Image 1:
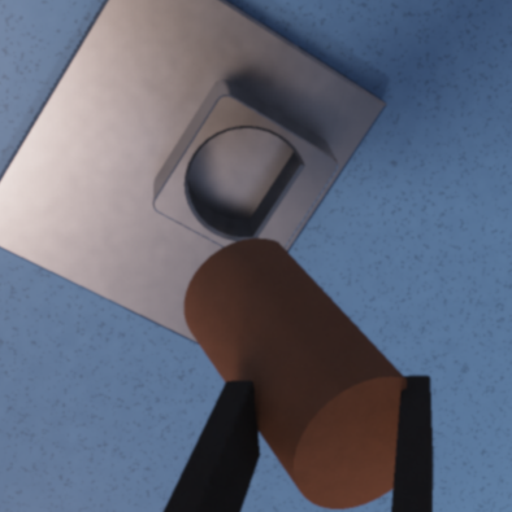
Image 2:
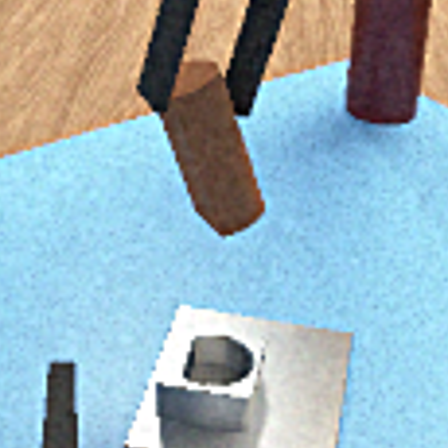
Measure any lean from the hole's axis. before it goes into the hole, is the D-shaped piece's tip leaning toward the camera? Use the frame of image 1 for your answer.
yes
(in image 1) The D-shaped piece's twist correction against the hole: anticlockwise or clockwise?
The twist correction is clockwise.
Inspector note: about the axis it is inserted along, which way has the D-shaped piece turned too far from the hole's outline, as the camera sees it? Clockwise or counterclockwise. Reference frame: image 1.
counterclockwise
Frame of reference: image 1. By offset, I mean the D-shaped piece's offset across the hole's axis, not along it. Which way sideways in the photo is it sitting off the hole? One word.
left
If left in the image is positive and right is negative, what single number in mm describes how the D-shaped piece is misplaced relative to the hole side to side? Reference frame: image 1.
+4.8 mm
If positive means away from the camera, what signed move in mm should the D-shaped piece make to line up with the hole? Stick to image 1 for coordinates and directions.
-3.6 mm
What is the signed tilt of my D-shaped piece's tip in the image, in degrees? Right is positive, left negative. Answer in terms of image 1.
-16°
